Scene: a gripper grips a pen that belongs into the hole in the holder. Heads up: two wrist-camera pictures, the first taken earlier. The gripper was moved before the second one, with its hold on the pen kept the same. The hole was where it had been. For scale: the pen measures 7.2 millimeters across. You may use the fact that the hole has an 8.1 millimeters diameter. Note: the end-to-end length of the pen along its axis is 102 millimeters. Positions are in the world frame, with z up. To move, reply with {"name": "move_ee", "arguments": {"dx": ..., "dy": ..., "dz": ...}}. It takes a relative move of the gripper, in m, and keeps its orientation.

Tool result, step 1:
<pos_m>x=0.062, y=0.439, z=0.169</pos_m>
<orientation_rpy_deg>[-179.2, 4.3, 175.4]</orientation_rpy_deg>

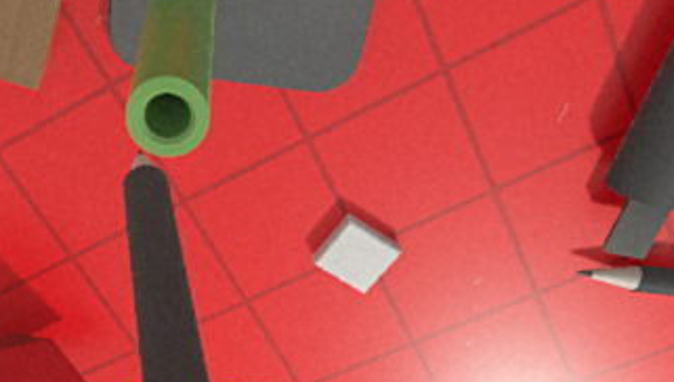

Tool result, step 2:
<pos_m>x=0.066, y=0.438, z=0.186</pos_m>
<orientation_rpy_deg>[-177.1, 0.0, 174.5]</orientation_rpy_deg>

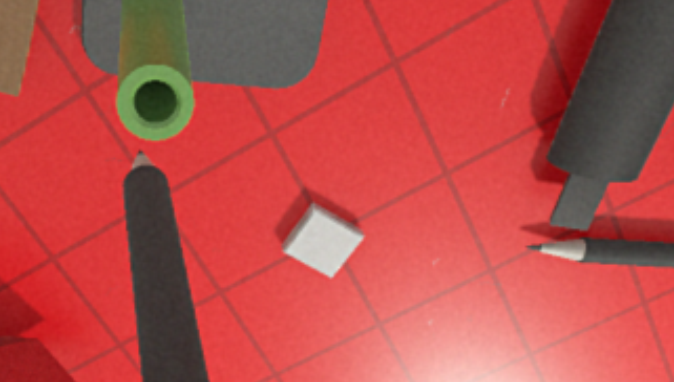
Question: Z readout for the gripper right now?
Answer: 0.186
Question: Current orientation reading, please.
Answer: [-177.1, 0.0, 174.5]
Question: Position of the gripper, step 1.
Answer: x=0.062, y=0.439, z=0.169
